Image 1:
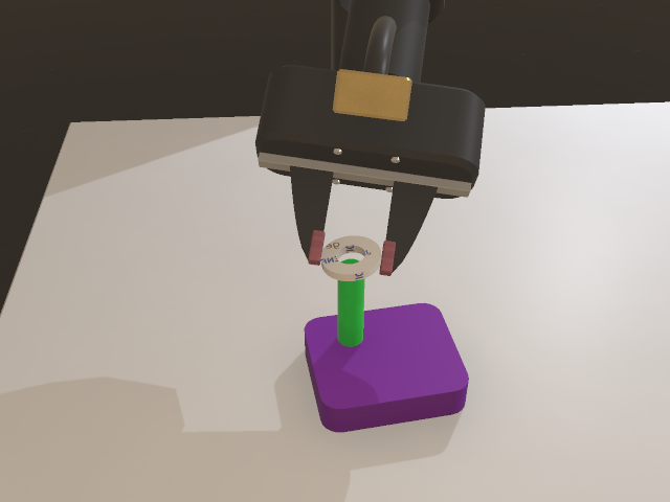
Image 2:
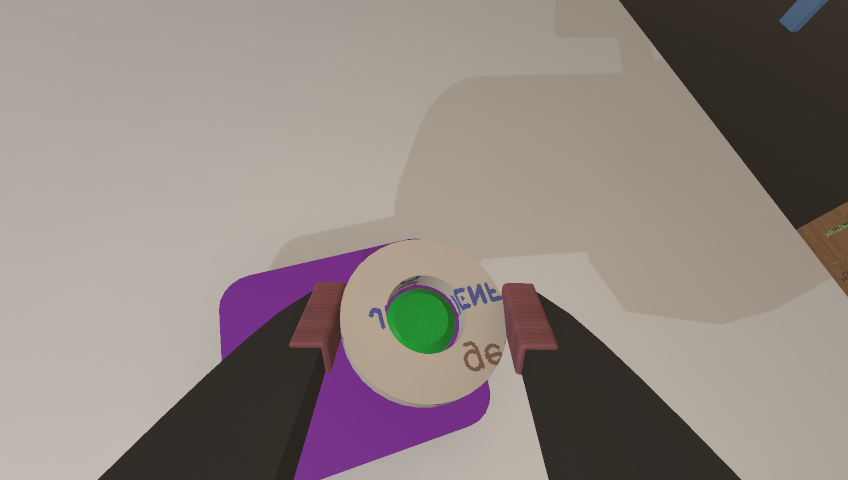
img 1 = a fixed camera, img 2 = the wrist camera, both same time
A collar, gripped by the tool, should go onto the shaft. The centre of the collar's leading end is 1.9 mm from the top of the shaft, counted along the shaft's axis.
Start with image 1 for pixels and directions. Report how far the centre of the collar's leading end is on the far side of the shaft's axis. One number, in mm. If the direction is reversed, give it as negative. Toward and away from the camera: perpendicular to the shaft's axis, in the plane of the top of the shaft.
+1
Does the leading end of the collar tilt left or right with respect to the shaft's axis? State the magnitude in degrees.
5.8° right
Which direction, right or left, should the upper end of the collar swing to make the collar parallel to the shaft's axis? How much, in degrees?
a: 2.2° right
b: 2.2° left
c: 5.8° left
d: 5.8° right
d
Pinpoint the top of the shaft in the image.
(351, 265)
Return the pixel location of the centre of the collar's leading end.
(351, 261)
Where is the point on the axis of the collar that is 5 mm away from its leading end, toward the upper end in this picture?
(350, 255)
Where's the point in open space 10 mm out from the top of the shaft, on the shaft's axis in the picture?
(351, 252)
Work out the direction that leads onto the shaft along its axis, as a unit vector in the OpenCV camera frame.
[0.00, 0.77, 0.63]
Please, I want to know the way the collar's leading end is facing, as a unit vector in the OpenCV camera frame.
[0.10, 0.77, 0.63]
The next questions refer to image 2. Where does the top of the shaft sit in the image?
(421, 318)
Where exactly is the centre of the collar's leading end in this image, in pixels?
(421, 320)
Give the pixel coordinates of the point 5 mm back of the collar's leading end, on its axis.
(426, 313)
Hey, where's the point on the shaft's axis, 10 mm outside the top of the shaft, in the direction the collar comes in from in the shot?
(425, 303)
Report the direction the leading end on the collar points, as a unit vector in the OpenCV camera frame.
[-0.19, 0.50, 0.85]
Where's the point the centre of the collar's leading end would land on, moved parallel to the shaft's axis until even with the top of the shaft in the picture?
(421, 323)
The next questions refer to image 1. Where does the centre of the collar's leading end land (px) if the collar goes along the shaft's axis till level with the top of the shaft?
(351, 264)
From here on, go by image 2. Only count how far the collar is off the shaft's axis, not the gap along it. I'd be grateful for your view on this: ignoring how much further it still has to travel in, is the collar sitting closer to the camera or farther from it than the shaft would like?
closer
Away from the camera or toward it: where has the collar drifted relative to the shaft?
Toward it
